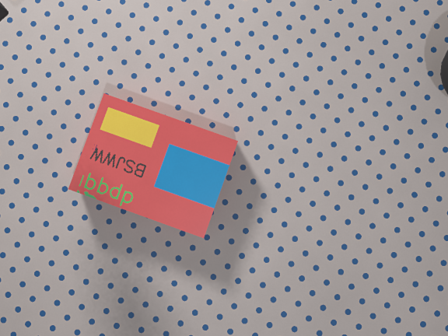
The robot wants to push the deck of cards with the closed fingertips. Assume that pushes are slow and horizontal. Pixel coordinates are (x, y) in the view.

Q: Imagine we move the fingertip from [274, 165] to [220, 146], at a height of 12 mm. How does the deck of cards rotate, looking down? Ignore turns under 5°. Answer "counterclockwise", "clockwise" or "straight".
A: counterclockwise
